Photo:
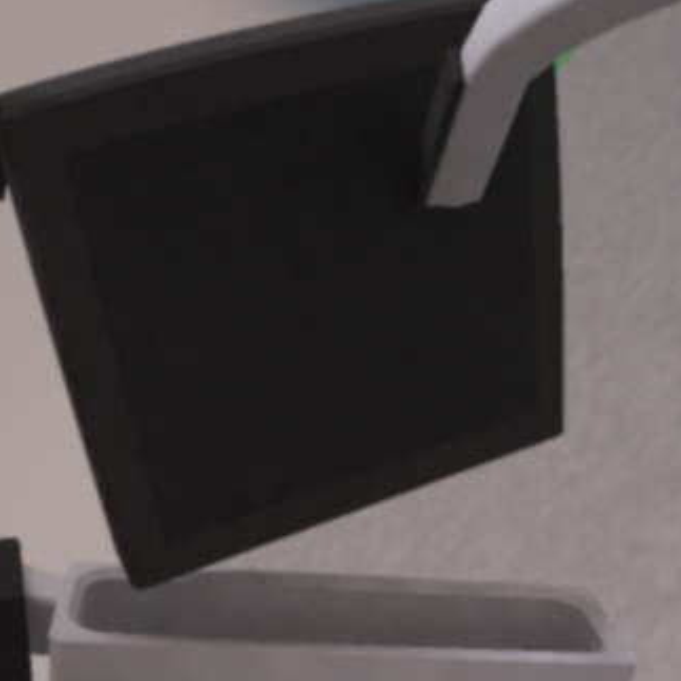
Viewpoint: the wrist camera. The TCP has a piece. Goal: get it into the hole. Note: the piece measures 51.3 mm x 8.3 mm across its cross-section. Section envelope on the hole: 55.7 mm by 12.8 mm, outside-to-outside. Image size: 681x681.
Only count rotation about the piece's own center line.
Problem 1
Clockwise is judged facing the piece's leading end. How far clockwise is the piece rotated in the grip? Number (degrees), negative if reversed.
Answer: 20
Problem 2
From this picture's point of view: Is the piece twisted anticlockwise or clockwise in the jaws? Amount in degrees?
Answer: Anticlockwise, 20 degrees
